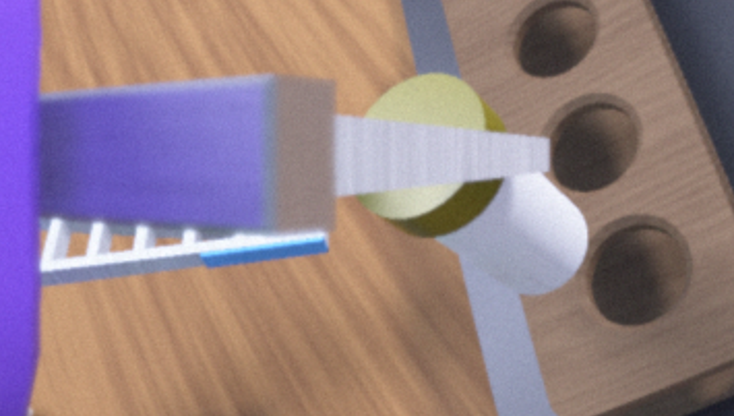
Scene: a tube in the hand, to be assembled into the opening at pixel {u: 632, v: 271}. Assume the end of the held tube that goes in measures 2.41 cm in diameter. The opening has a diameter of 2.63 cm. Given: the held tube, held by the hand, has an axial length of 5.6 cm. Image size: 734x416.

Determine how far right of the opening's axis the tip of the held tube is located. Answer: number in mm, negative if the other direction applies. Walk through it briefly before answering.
Tip at (540, 246), opening at (632, 271)
Gap along the axis ≈ 21.5 mm
Pushed straight in, it lands at (575, 274)
Its miss has a component of 57.5 px left
Scale that way ≈ 3.85 px/mm
Offset = 57.5 / 3.85 = 14.9 mm
So: -14.9
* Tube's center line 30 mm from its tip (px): (479, 197)
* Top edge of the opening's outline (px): (631, 222)
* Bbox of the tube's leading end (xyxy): [498, 202, 584, 291]
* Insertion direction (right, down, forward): [0.40, 0.42, 0.82]
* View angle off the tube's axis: 32°
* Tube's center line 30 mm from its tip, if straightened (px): (479, 197)
